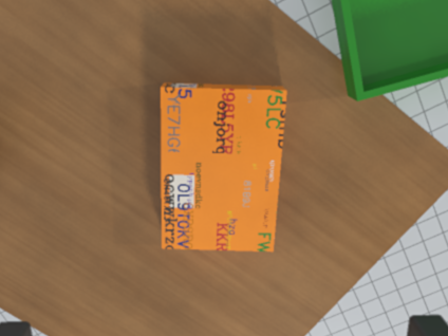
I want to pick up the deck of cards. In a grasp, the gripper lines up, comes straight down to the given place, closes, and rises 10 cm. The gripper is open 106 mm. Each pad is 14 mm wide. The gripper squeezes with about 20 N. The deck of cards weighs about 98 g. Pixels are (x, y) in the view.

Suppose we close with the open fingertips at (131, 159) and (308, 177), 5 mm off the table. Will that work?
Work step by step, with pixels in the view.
Way in: clear.
The fingers overlap it by 14 mm from their tips.
Width at the pads: 68 mm
Once gripped, the pads press on it about 5° from head-on.
Weight: about 98 g
Center of mass: (220, 169), 0 mm horizontally from the middle of where it's gripped
The pads can hold that.
Answer: Yes
